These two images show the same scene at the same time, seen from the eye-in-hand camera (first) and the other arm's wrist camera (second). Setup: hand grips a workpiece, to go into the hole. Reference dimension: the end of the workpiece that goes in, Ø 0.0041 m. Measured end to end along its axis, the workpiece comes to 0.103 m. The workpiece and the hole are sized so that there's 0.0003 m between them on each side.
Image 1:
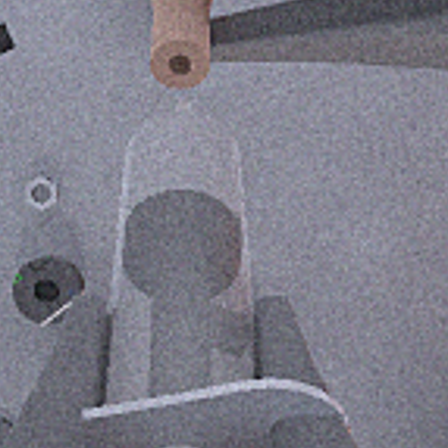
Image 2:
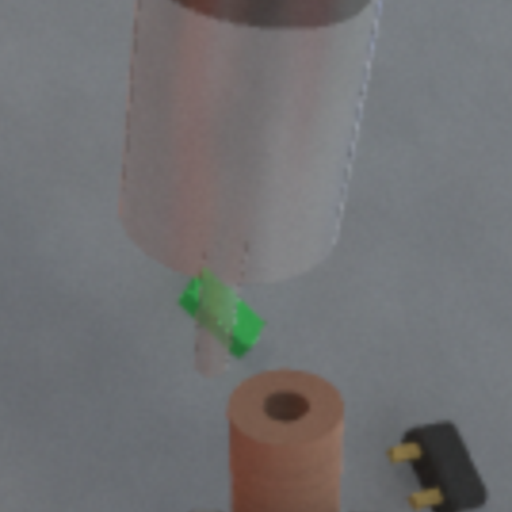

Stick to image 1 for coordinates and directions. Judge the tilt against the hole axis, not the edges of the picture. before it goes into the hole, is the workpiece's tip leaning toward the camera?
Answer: no
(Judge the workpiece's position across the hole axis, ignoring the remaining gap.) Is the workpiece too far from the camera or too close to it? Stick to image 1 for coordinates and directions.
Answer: Too far from the camera, by 7.7 mm.
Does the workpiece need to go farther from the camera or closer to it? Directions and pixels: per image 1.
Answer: Closer to the camera, by 7.7 mm.
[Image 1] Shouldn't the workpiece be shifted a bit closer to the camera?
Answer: Yes
